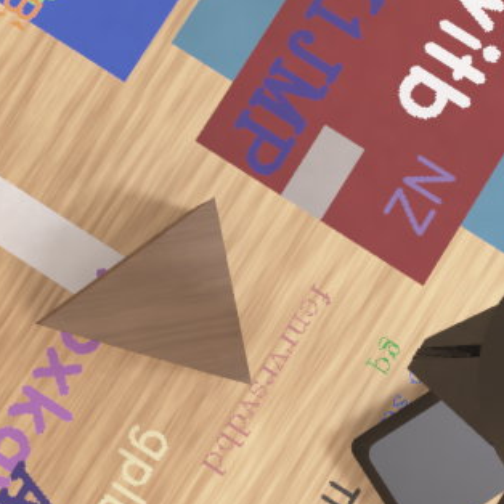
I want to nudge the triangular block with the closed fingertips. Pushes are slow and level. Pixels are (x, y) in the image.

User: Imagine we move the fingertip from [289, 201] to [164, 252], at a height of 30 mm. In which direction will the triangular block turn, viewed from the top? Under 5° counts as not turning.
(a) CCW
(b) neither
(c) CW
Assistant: a
